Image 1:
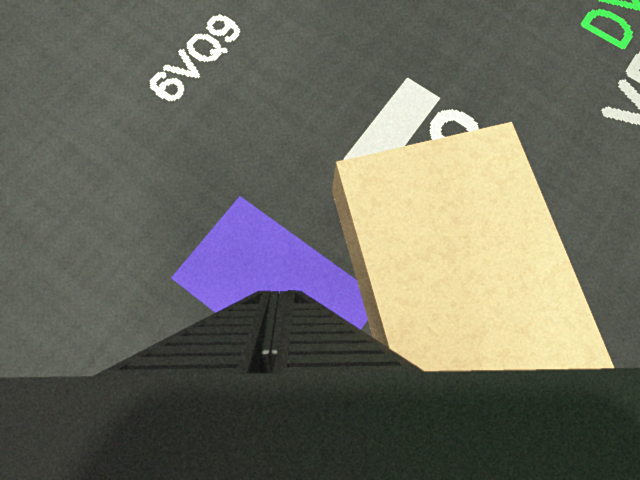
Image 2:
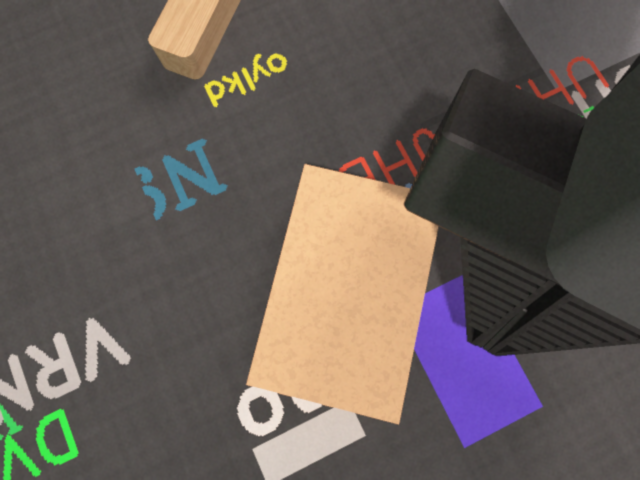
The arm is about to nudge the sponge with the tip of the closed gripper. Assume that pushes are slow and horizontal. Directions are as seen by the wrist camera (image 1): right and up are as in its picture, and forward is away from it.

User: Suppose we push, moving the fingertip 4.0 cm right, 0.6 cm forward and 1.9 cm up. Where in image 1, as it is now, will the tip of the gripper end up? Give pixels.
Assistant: (401, 239)

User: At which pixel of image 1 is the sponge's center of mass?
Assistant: (457, 284)

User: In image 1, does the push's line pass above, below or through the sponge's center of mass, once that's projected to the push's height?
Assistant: Above it

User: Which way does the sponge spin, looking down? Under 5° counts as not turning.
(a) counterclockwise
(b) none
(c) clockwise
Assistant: c

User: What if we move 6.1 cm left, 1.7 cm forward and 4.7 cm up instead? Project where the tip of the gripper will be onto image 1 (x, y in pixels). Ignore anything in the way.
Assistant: (113, 163)

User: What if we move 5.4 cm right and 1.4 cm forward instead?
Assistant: (438, 294)
